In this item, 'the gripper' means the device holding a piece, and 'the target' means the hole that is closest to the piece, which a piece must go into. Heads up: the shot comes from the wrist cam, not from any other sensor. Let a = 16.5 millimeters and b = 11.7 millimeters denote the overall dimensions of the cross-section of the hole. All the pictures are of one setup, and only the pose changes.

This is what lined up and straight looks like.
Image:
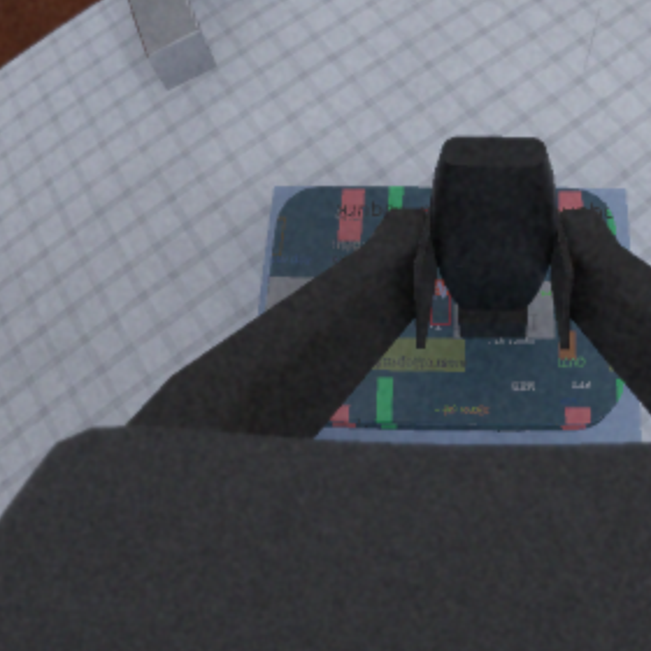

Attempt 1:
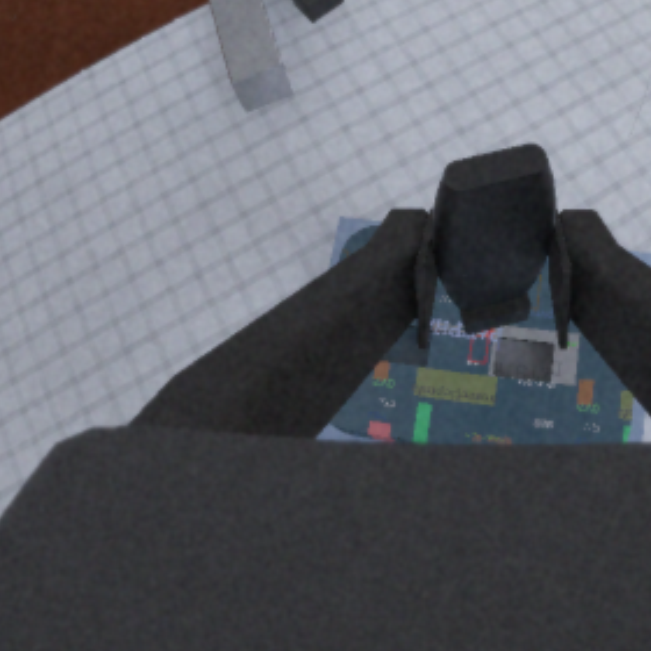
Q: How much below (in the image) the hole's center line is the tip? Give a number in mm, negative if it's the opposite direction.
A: -6.6
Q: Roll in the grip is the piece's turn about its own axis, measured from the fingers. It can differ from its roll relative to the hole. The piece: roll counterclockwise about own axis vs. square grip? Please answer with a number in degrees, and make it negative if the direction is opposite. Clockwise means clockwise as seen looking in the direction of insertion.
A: 15
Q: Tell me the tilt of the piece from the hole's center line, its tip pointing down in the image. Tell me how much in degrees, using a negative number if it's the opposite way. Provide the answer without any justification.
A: -2
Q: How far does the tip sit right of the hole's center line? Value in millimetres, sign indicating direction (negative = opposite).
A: -9.3
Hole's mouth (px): (524, 359)
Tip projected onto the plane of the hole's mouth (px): (491, 336)

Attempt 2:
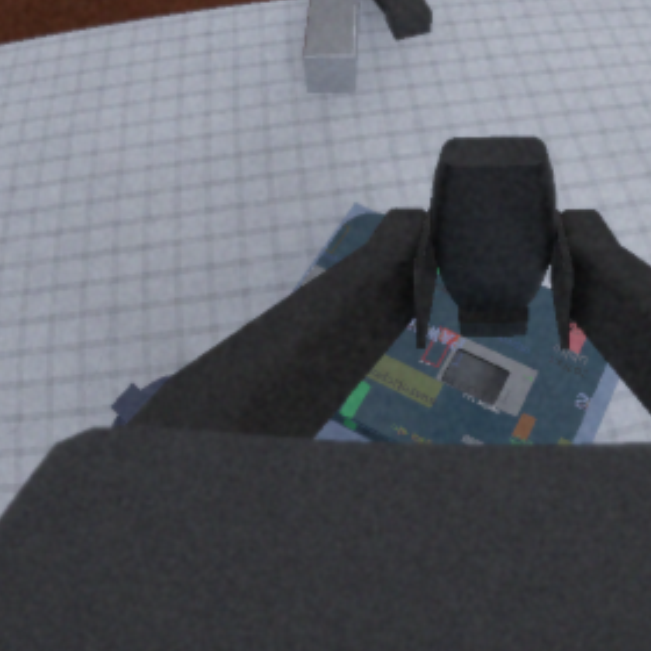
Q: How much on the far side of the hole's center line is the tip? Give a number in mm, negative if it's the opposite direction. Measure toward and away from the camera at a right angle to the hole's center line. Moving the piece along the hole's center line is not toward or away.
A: 4.9
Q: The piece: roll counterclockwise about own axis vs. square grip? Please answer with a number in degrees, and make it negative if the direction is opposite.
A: 2
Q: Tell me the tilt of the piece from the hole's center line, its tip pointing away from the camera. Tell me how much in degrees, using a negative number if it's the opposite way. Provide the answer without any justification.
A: 10
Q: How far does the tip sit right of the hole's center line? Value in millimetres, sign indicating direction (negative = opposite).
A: 1.5
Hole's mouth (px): (475, 376)
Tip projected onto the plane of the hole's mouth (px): (483, 361)

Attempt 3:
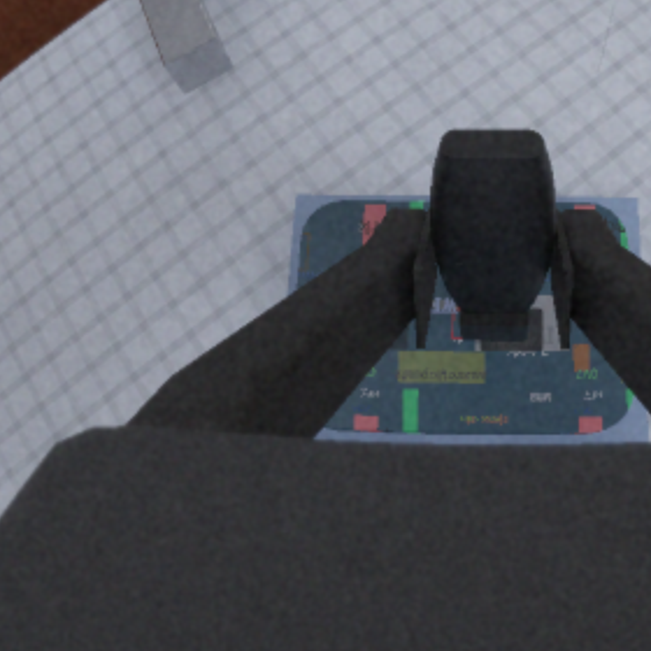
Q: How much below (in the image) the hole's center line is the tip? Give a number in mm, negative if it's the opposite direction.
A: -0.2
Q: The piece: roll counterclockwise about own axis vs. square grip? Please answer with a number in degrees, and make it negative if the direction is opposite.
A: 0
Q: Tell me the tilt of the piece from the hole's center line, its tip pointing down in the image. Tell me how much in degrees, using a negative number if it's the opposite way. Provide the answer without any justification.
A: 7
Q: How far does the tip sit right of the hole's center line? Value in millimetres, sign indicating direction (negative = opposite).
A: -4.5
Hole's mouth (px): (511, 329)
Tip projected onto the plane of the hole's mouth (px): (494, 328)

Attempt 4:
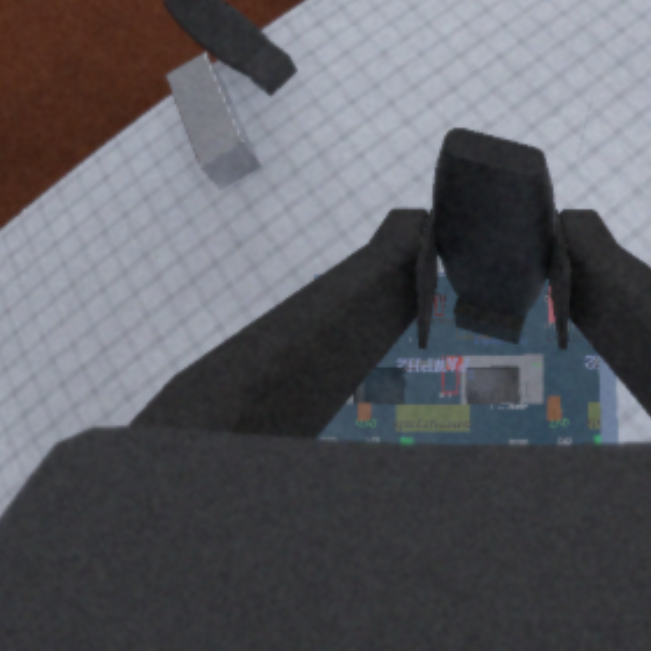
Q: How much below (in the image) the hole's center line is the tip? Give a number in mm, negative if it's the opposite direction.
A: -7.9
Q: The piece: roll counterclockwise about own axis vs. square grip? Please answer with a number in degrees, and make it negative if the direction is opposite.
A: -16
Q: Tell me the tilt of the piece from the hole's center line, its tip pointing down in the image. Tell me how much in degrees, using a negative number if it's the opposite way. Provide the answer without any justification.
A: 0
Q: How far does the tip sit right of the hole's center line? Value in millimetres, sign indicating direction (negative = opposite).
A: 4.6
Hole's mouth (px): (492, 385)
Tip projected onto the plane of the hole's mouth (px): (508, 360)

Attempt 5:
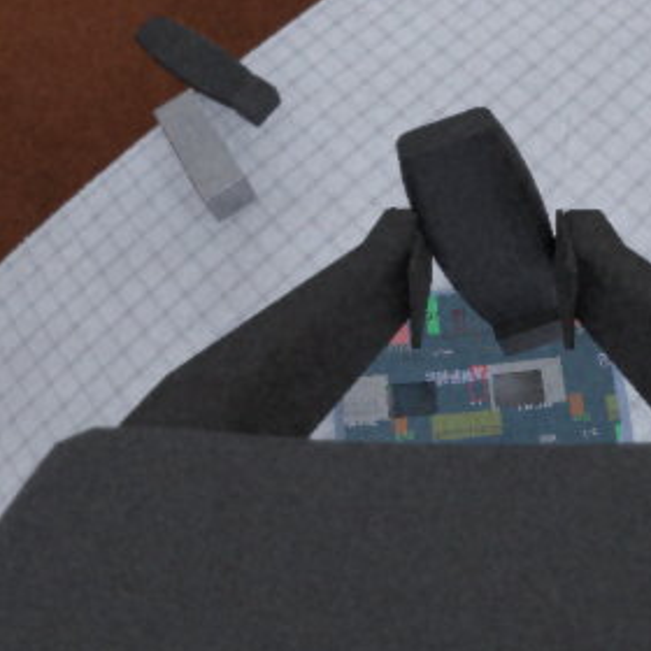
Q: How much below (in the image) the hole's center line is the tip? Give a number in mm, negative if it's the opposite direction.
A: -1.6
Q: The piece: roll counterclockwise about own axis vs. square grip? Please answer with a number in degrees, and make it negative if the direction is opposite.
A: 16
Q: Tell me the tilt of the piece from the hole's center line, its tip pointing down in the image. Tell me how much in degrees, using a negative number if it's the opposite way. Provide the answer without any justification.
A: 5
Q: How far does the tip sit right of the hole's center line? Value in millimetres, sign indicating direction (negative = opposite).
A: 1.0
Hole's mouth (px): (518, 389)
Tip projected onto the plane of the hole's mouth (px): (521, 384)

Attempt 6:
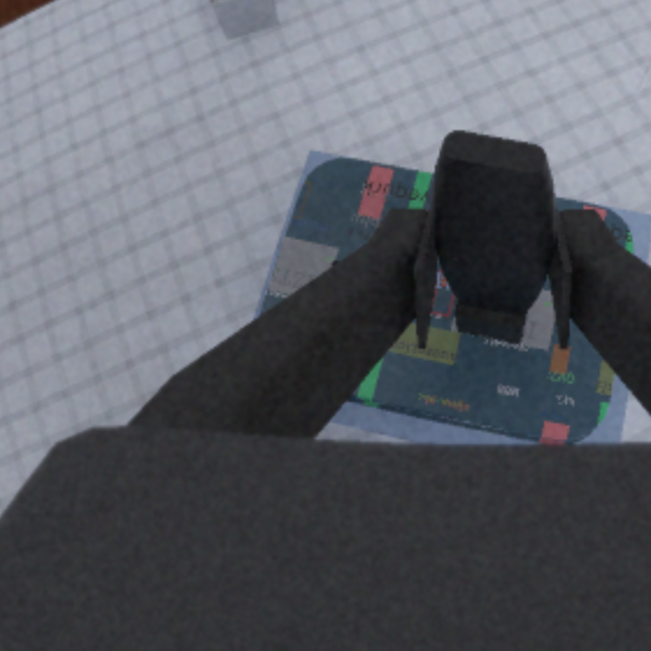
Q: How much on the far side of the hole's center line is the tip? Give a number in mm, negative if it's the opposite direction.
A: 0.0
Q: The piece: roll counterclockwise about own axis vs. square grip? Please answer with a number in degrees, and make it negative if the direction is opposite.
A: -11
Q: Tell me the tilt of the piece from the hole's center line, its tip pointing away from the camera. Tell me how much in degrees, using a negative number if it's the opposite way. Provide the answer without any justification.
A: 0
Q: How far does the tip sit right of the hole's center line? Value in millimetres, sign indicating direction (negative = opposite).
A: 0.0
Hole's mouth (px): (493, 316)
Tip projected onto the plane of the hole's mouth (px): (493, 315)

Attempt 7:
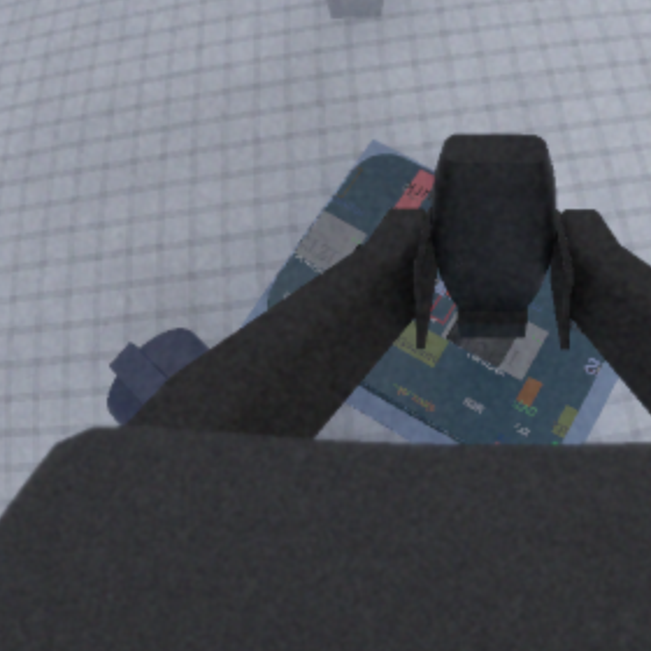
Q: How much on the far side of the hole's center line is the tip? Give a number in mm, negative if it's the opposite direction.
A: 0.0
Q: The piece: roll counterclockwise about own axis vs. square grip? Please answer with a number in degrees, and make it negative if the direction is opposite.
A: 0
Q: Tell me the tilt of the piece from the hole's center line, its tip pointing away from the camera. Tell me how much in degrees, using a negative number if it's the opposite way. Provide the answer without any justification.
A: 0
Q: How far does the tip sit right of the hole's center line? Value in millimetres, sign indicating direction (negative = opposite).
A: 2.5
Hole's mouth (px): (482, 335)
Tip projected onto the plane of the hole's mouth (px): (491, 334)
